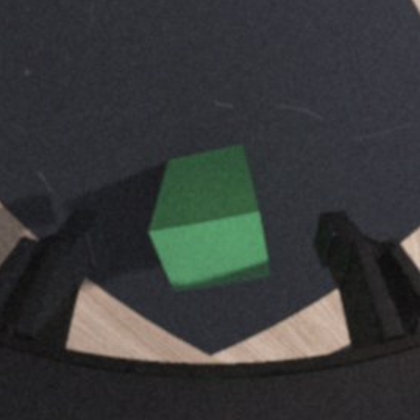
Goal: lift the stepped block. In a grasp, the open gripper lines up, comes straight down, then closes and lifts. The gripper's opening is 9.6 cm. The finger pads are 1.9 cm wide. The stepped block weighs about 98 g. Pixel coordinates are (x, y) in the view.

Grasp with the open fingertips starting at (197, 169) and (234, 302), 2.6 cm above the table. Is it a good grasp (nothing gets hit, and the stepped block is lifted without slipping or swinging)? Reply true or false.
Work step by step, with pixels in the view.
Way in: clear.
The fingers overlap it by 3.9 cm from their tips.
Width at the pads: 3.3 cm
Once gripped, the pads press on it head-on.
Weight: about 98 g
Center of mass: (215, 217), 0.9 cm horizontally from the middle of where it's gripped
The pads can hold that.
Answer: true
